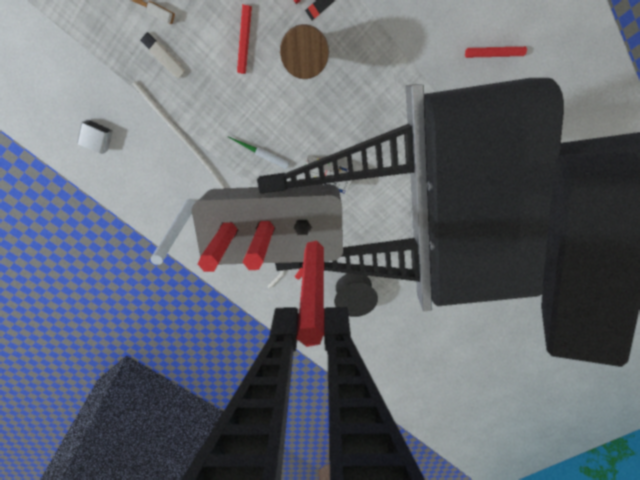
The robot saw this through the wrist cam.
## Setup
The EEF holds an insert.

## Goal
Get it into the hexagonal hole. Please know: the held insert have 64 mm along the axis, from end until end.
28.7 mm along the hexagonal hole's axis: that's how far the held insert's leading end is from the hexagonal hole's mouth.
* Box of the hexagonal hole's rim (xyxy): [293, 219, 311, 235]
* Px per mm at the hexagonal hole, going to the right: 1.8
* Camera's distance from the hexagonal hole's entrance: 21.3 cm
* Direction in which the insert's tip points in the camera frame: [0.00, -0.44, 0.90]
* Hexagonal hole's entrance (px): (302, 227)
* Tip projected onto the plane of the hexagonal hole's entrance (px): (315, 227)
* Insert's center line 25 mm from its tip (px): (312, 275)
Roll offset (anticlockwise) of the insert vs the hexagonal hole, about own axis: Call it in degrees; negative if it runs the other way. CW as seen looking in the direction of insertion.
11
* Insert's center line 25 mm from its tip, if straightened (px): (312, 272)
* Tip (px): (314, 248)
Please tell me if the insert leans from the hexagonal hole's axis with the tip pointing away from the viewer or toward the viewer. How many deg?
Toward, 3°
